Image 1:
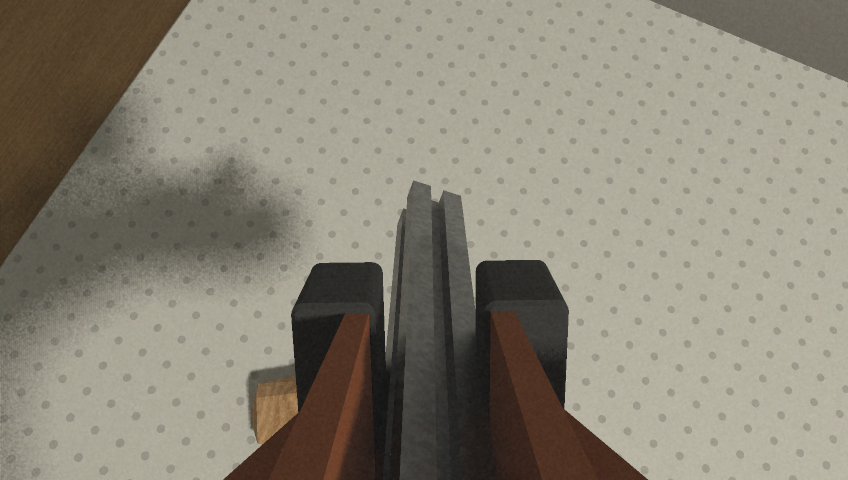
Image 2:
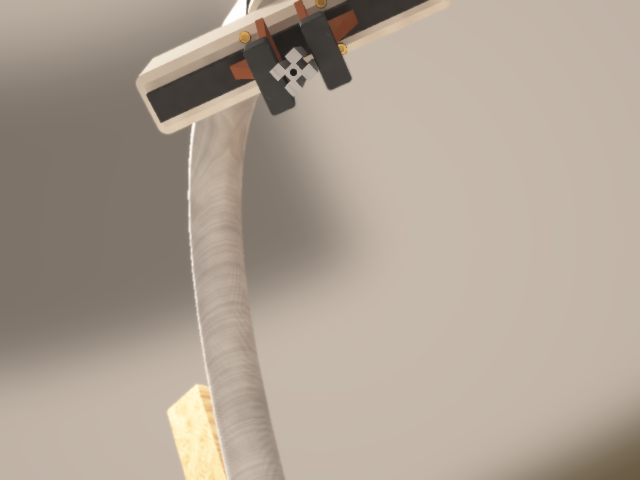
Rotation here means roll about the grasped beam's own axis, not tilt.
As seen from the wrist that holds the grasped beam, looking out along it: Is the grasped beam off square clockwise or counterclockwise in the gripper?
Clockwise
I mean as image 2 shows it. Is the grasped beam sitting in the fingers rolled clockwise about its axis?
No
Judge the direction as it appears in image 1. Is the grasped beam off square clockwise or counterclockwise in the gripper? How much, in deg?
Clockwise, 20°
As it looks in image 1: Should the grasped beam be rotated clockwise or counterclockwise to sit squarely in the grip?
Counterclockwise
